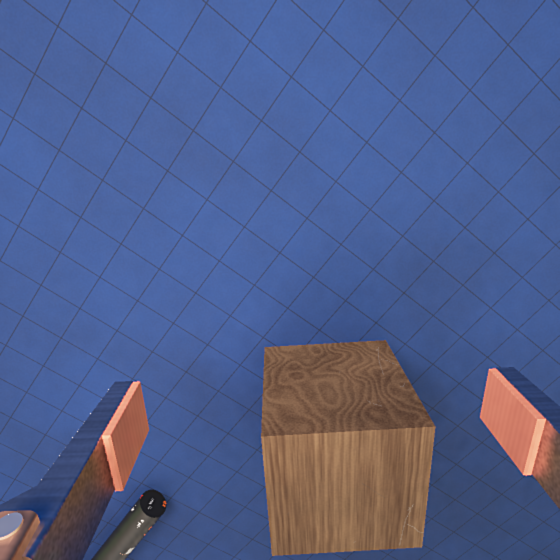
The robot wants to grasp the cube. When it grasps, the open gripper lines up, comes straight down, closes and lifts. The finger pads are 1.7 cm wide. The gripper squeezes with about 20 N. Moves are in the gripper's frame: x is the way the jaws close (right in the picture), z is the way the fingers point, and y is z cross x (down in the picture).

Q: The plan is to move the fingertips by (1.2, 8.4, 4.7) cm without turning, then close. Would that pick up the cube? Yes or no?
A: Yes
